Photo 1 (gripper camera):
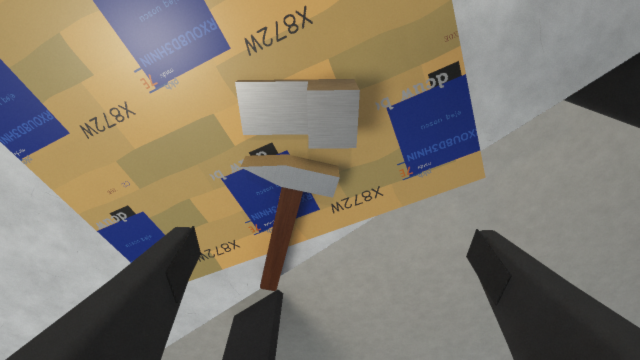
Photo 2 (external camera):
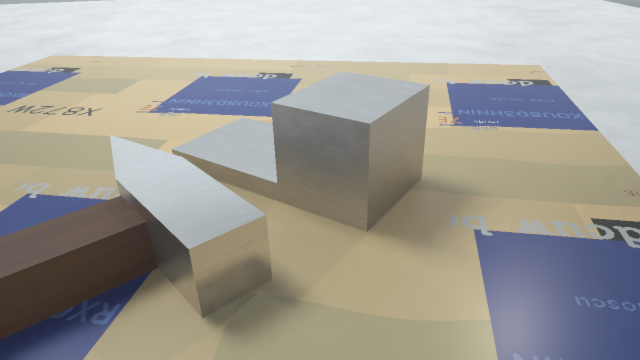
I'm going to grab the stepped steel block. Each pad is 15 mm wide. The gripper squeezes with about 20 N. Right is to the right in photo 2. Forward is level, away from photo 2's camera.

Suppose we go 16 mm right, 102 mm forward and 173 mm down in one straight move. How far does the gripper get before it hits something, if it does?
All the way
